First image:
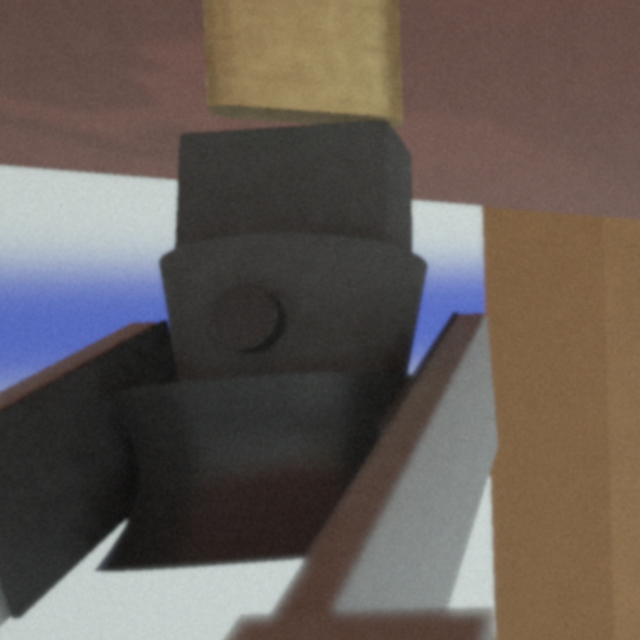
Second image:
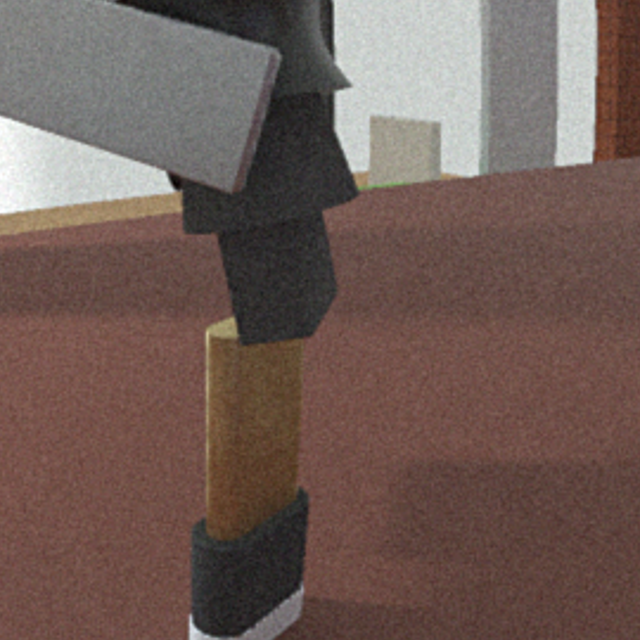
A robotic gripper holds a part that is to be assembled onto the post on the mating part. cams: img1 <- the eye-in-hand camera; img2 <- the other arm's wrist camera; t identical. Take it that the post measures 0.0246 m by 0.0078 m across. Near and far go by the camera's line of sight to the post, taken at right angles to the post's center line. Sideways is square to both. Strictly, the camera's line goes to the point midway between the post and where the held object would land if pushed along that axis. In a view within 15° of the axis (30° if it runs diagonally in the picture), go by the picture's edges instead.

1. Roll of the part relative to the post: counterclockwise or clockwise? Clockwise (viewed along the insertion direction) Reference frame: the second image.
Counterclockwise

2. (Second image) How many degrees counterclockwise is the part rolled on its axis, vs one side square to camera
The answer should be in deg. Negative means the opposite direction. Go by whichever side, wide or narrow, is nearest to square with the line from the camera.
-14

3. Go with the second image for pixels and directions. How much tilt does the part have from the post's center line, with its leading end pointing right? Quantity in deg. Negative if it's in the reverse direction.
12

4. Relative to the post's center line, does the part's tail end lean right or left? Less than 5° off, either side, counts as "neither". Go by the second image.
Left

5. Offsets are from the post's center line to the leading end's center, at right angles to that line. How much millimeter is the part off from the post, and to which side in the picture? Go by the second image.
6.3 mm to the right

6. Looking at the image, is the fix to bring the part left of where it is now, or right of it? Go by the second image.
The fix is to bring it left.

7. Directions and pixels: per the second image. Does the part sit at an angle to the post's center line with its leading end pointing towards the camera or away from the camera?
Towards

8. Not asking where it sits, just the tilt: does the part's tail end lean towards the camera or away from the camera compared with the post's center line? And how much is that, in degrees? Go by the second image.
Away, 5°

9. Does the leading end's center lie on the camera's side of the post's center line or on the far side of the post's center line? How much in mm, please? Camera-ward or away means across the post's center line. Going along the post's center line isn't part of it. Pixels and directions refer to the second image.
Camera's side, 5.6 mm
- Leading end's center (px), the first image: (301, 144)
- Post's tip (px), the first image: (309, 117)
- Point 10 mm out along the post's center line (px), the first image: (312, 190)
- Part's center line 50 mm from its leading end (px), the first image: (296, 494)
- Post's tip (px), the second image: (258, 317)
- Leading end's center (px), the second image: (293, 317)
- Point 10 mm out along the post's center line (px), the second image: (258, 264)
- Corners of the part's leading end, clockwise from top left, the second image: (277, 301), (339, 292), (313, 337), (238, 347)
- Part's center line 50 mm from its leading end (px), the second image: (231, 31)
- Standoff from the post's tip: 2.0 mm
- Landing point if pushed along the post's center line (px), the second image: (293, 328)
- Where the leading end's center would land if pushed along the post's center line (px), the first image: (300, 130)

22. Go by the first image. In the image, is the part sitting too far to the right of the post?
No
